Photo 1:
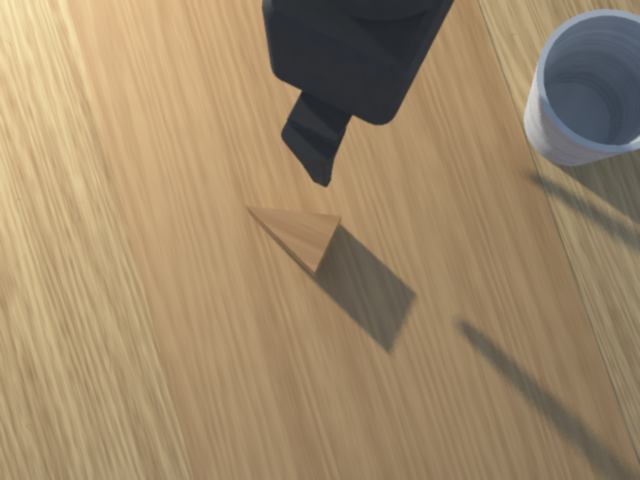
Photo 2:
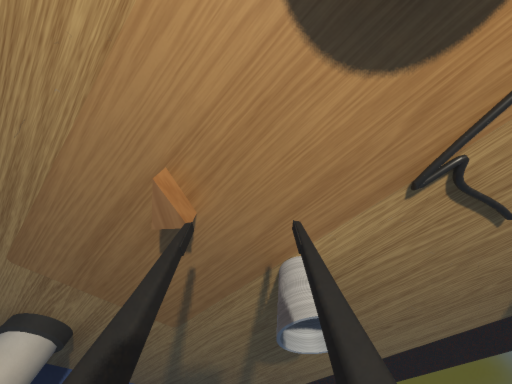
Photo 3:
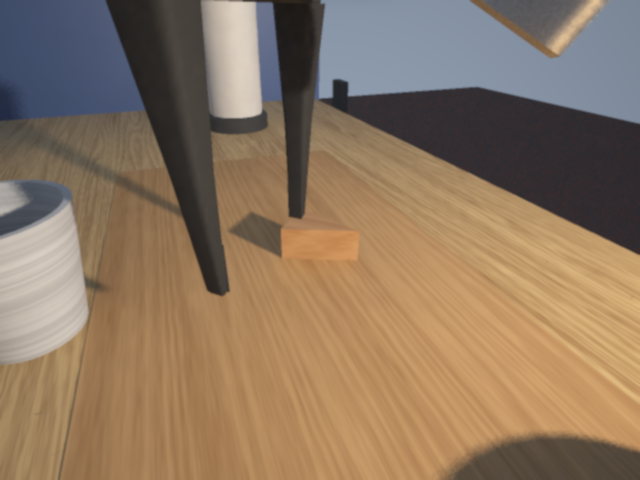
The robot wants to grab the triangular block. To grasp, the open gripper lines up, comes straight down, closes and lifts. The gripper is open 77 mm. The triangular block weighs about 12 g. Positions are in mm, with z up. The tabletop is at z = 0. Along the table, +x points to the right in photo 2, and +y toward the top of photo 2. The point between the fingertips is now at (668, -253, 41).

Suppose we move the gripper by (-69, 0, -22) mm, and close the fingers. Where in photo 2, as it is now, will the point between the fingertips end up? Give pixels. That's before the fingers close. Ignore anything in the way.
(166, 209)

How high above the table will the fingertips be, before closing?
19 mm

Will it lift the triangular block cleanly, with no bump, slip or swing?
Yes.

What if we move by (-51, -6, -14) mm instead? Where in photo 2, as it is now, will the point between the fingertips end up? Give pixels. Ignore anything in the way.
(184, 219)

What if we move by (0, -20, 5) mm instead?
(243, 248)

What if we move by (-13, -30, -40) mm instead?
(233, 222)
